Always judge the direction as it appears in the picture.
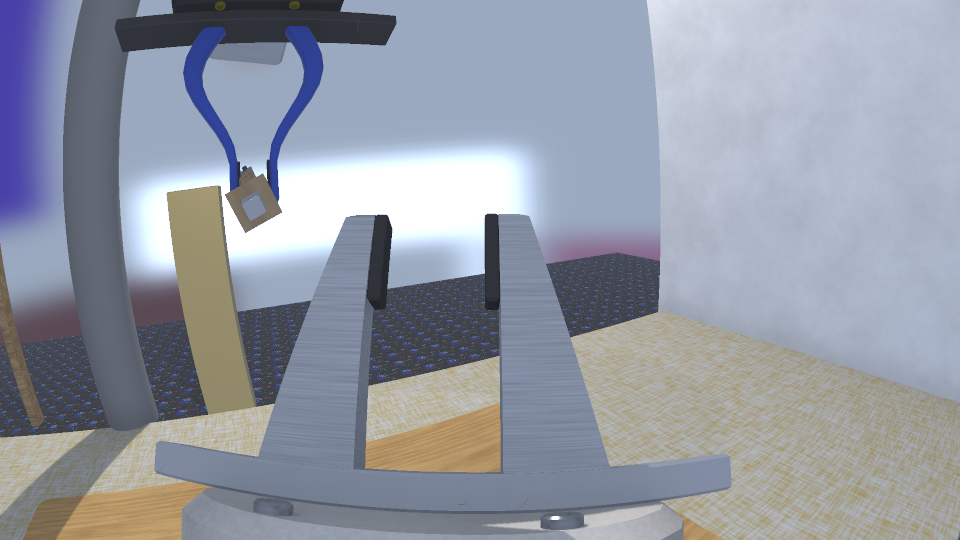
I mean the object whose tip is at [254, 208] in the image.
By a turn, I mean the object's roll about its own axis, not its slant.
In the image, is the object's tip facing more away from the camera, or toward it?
toward

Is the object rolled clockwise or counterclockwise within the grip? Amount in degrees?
counterclockwise, 24 deg
